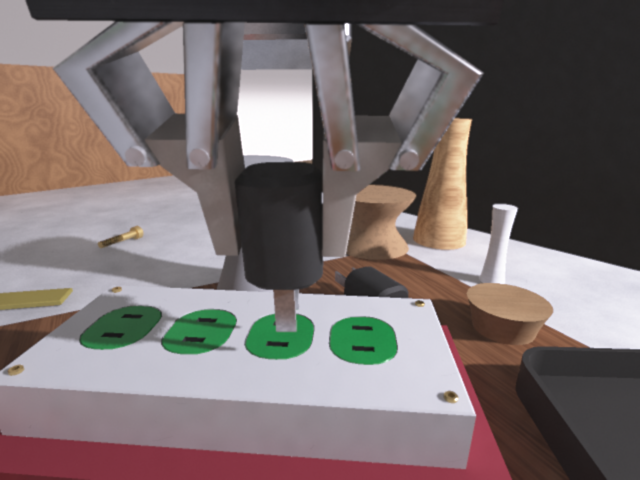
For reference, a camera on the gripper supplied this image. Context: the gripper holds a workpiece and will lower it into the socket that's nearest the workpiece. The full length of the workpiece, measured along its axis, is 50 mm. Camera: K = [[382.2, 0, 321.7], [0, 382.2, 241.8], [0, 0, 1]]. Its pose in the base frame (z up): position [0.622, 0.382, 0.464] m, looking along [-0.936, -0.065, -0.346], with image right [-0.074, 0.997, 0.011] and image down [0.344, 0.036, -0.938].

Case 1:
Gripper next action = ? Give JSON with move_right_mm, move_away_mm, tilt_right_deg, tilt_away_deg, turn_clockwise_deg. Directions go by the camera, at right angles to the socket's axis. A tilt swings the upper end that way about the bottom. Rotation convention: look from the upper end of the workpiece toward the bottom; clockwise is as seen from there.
{"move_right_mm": -2.8, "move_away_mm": 8.3, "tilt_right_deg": 2, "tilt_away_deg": 3, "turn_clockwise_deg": 4}

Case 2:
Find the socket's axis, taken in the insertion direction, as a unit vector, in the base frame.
[0.00, 0.00, -1.00]

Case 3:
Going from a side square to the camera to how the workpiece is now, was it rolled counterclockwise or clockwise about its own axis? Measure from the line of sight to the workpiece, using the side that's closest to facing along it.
Clockwise

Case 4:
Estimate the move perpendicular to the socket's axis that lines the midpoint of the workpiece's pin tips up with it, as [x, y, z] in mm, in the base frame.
[-7.7, -4.3, 0.0]

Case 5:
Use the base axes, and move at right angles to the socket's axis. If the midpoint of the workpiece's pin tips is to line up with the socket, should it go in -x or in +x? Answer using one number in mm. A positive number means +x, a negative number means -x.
-7.7
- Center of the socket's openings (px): (280, 333)
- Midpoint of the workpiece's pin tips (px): (288, 319)
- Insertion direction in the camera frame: [-0.01, 0.94, 0.35]
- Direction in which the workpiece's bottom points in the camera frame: [0.02, 0.92, 0.39]
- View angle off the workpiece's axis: 56°

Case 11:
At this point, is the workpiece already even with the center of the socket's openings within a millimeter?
No
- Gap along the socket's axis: 10.8 mm
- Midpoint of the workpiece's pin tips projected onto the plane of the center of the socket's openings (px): (289, 347)
